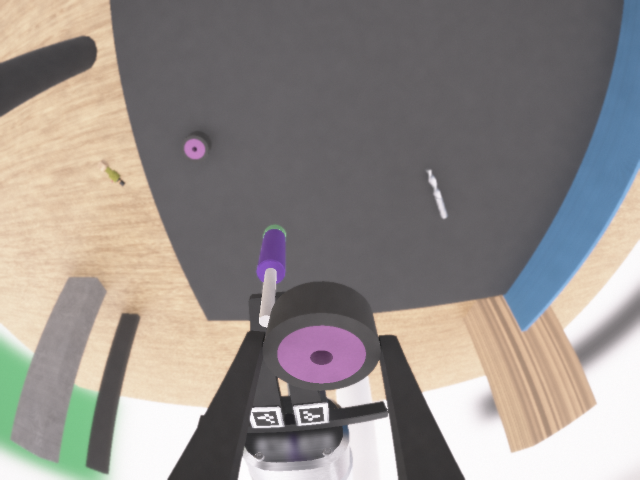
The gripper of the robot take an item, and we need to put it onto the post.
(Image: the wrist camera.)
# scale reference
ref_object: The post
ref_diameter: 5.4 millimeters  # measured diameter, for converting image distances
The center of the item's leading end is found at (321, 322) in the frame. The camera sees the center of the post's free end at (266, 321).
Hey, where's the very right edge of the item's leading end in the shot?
(372, 322)
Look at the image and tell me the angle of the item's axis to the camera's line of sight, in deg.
41.5
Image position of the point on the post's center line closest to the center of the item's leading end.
(265, 328)
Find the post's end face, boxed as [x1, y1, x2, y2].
[258, 315, 274, 327]
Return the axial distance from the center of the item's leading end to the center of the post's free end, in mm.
3.8
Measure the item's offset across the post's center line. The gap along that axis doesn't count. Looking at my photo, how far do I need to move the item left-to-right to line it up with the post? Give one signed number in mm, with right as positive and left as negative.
-19.0 mm
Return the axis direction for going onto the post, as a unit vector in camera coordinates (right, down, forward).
[-0.11, -0.38, 0.92]
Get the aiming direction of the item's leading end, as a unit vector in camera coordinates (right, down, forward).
[0.01, -0.42, 0.91]
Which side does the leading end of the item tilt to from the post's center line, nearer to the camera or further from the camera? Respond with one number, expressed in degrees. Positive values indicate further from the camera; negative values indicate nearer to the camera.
-2.2
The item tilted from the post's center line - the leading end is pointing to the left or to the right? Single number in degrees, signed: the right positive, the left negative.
+6.5
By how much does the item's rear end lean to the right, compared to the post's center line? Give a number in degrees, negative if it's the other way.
-6.5
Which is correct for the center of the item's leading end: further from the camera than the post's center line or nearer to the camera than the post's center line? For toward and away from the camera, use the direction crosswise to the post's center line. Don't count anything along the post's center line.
Nearer
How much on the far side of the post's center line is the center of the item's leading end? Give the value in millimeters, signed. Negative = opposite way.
-1.5
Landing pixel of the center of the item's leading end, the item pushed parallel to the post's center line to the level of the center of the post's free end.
(320, 316)
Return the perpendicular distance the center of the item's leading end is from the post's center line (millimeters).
19.1
